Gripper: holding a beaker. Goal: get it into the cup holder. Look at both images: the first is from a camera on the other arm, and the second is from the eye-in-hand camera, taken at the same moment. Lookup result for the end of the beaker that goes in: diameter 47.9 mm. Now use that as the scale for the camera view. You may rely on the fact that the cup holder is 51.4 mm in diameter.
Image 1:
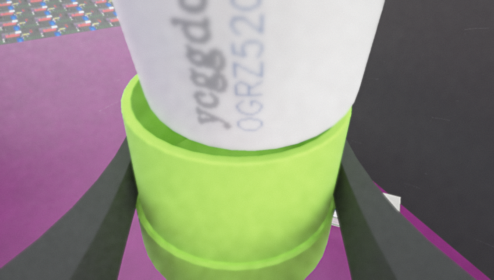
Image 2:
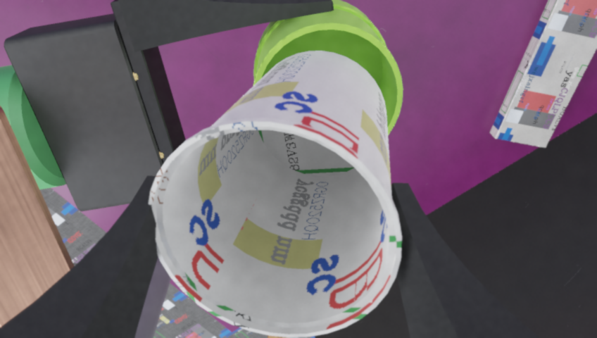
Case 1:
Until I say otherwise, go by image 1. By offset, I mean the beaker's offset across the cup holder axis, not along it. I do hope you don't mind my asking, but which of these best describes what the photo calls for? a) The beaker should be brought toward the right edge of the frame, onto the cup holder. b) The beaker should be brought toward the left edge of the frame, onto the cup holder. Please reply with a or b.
b
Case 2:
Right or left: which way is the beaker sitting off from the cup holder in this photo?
right
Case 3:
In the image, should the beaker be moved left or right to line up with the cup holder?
Left
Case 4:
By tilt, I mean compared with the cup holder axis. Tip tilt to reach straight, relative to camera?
11° toward the camera.
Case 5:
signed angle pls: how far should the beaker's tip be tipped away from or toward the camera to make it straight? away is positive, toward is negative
-11°
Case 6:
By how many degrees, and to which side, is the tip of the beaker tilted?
3° to the right
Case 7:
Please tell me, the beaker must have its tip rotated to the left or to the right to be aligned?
To the left.
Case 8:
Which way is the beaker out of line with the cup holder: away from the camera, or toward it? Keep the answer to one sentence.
It is out of line toward the camera.
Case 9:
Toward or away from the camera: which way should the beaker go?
Away from the camera
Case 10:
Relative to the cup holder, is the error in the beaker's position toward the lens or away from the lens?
Toward the lens
